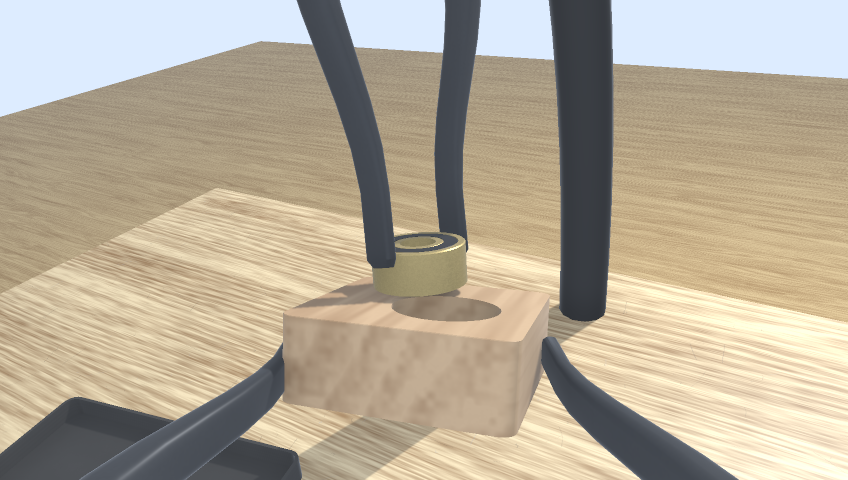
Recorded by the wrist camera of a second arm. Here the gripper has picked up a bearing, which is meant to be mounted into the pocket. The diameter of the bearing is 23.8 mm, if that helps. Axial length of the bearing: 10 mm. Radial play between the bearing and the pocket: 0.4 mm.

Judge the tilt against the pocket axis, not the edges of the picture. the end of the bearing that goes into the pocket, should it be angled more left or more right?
left

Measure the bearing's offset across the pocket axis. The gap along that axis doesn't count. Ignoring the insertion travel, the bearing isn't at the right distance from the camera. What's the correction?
Bring it closer to the camera.

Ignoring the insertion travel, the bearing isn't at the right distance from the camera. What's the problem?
It's too far from the camera.

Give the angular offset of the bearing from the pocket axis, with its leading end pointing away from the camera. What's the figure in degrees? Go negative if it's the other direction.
+6

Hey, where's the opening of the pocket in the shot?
(446, 307)

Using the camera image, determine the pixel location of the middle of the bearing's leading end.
(420, 281)

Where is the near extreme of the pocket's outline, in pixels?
(446, 321)

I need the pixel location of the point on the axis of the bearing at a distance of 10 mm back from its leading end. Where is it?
(417, 243)

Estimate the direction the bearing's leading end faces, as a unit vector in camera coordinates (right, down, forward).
[0.06, 0.97, 0.24]

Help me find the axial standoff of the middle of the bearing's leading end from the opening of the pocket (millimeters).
1.9

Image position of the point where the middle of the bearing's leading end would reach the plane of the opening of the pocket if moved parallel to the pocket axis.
(420, 289)
